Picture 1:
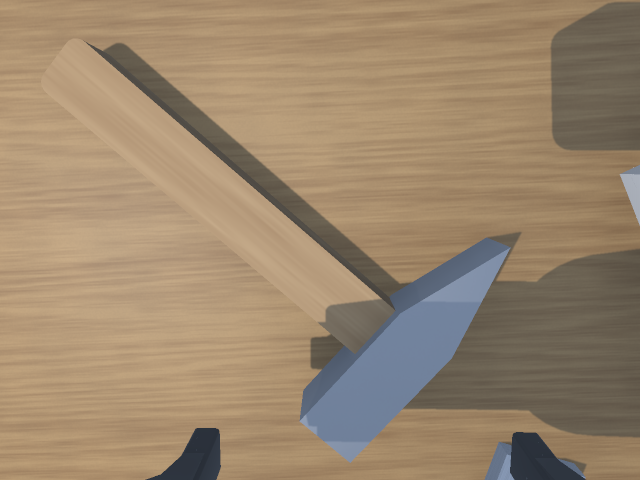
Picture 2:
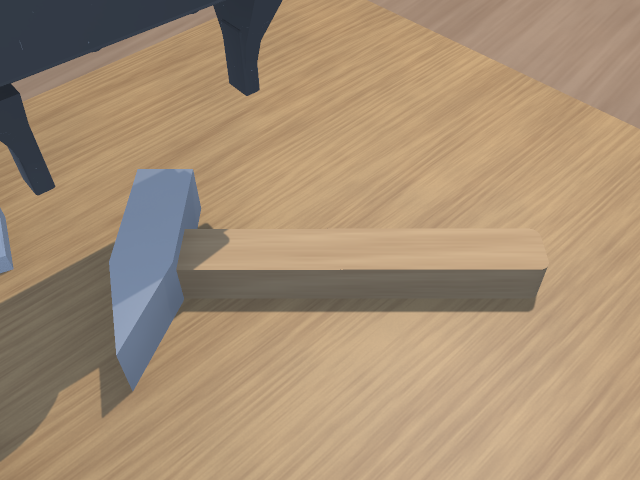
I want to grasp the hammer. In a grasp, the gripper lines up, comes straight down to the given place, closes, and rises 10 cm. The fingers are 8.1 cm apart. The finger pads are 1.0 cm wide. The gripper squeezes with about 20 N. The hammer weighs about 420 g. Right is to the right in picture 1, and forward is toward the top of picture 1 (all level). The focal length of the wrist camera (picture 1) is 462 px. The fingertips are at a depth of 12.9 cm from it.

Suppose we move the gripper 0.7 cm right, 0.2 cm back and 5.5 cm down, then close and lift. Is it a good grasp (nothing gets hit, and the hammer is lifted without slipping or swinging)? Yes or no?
Yes

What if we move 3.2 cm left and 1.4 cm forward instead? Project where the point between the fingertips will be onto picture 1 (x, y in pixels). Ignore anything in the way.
(249, 403)

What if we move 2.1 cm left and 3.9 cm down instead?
(298, 386)
